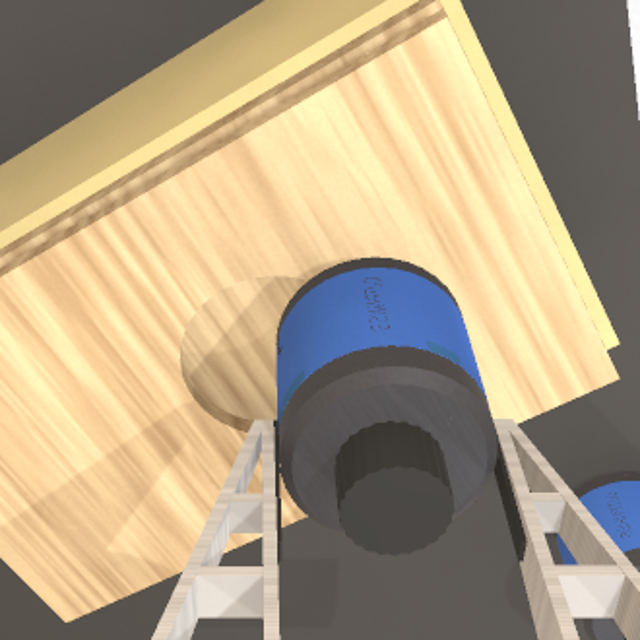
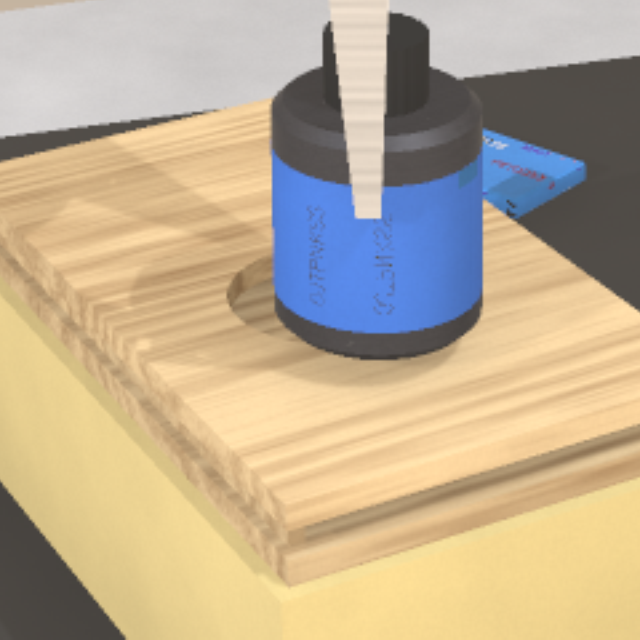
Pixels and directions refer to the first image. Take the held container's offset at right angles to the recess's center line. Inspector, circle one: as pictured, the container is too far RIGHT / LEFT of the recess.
Right
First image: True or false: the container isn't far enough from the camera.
True
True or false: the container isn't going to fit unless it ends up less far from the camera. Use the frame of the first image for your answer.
False
